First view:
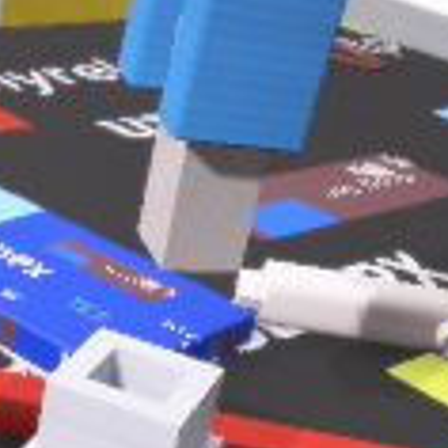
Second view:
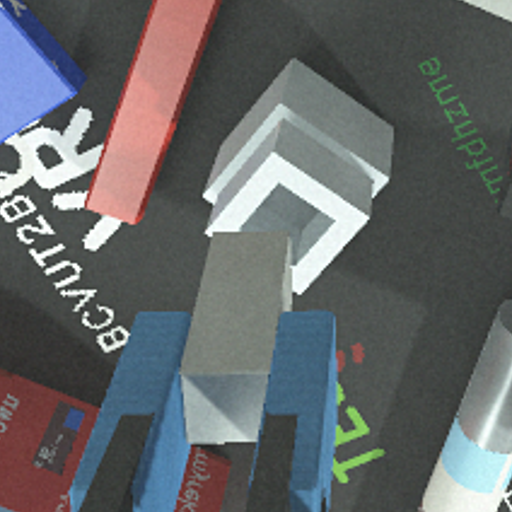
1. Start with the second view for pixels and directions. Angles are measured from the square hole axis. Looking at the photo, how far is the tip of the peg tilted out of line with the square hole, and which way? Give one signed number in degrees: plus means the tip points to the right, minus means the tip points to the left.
-3°

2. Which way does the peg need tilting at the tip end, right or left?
Right

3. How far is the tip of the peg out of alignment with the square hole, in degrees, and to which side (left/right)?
3 degrees, left

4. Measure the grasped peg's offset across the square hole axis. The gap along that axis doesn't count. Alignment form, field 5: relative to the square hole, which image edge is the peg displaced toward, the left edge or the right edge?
Left edge

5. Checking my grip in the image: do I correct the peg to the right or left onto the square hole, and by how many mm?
Right, 3.8 mm

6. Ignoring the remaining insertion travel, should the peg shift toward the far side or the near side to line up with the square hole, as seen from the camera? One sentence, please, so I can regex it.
It should shift toward the far side.
